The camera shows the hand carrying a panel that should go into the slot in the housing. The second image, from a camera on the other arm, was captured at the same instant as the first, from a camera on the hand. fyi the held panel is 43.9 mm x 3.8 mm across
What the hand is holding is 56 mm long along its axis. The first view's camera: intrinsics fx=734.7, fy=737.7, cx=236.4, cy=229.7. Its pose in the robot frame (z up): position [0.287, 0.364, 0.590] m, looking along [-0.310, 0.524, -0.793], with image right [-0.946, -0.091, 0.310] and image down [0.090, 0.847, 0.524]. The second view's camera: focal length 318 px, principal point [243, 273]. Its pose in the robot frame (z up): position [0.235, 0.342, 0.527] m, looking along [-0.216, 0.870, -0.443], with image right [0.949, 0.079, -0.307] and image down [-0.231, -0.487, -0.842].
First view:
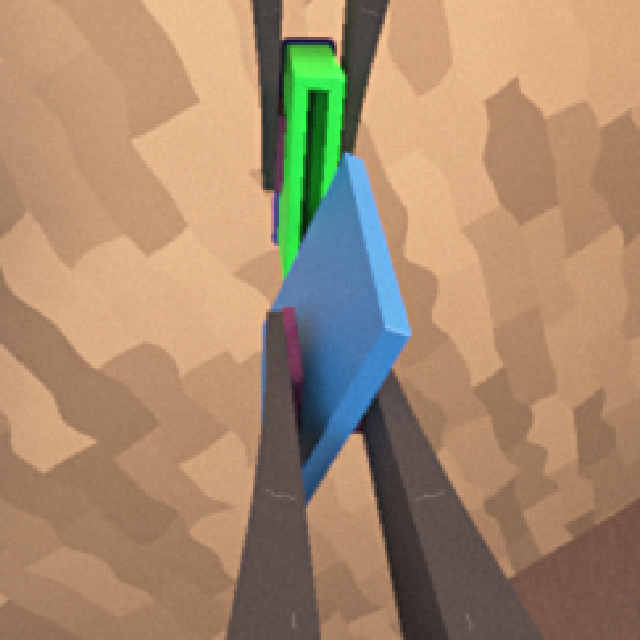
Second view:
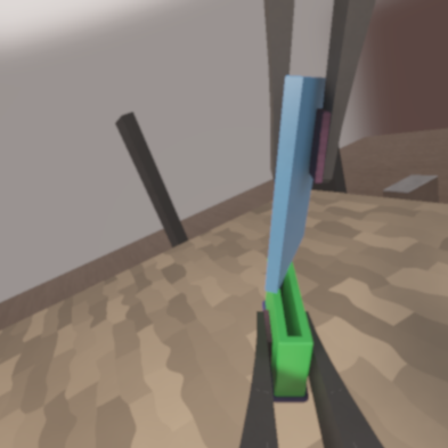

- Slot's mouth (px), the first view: [311, 192]
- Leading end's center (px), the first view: [309, 248]
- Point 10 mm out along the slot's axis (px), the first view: [316, 214]
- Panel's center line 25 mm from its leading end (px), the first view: [315, 319]
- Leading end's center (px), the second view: [287, 259]
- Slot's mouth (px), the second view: [286, 291]
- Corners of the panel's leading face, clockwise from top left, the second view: [294, 234], [303, 236], [276, 293], [264, 291]
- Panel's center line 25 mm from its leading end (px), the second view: [296, 191]
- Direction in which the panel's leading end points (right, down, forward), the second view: [-0.04, 0.85, 0.53]
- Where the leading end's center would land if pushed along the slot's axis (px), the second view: [285, 277]
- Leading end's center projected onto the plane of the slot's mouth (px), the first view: [305, 230]
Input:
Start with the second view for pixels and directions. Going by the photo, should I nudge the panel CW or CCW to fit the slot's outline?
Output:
Nudge it 20° CCW.
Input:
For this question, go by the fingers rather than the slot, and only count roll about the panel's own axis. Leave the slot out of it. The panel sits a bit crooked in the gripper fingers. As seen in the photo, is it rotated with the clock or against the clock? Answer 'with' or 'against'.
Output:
with
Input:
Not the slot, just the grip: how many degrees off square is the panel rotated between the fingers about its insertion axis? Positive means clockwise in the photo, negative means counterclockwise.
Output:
20°
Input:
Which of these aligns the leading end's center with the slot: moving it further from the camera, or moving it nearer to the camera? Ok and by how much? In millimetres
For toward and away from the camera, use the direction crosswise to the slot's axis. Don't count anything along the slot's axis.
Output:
9 mm nearer
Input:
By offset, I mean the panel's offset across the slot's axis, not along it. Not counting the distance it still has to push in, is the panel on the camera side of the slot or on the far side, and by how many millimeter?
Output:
On the far side, 9 mm.
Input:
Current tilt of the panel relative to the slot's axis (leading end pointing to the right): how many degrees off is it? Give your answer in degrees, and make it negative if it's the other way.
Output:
-2
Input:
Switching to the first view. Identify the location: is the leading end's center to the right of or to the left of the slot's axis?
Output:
Left
